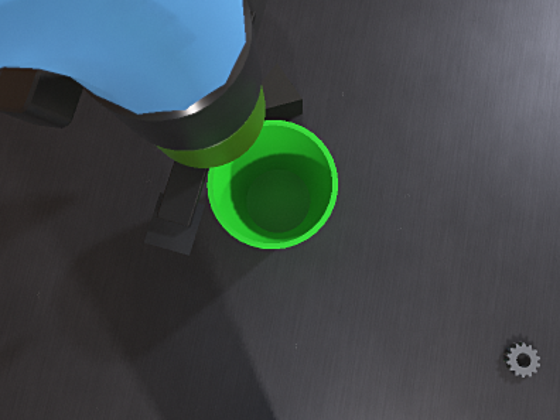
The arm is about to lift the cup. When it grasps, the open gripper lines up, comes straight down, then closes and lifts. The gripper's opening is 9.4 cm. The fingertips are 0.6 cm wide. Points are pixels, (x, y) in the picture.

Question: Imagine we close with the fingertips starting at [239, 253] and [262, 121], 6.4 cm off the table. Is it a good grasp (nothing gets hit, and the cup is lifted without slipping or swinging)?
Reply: Yes
